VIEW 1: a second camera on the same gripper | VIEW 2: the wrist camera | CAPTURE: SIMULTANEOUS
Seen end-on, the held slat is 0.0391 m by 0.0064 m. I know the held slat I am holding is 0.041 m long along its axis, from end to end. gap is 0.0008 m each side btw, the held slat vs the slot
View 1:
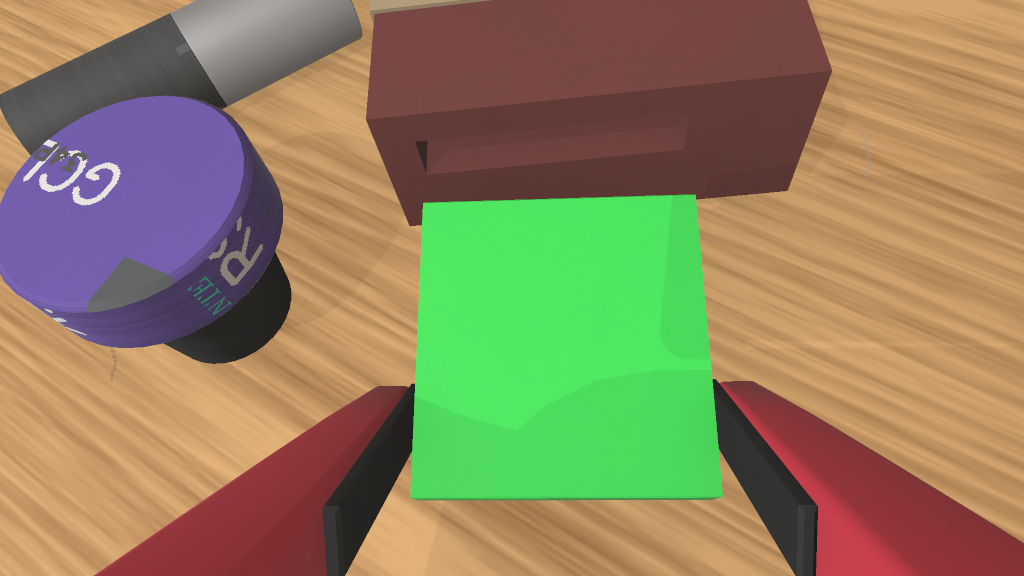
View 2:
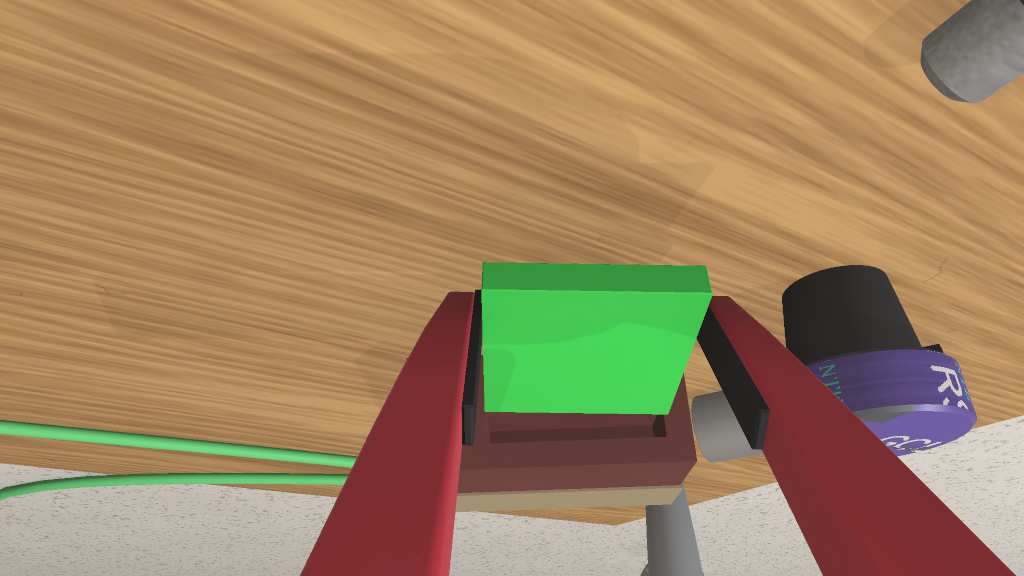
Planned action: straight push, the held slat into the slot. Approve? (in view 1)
No. Swing the held slat's rear end 3° right and 10° towards the camera, pivoting on its leading end. Move the held slat 2 mm towards the camera. Then push it straight in.
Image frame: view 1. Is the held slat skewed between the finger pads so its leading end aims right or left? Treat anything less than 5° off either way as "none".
none
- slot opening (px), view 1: [551, 145]
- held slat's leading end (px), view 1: [557, 207]
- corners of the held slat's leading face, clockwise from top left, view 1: [423, 201], [695, 193], [688, 212], [430, 220]
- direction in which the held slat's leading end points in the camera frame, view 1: [0.00, -0.95, 0.32]
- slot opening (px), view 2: [574, 423]
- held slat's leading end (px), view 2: [575, 400]
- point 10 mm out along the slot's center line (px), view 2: [576, 408]
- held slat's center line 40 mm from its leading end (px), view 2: [595, 282]
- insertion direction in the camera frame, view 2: [0.04, 0.48, 0.88]
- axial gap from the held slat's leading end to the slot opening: 10 mm
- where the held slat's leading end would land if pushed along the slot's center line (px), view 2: [573, 415]
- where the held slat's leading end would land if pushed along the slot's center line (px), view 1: [553, 152]
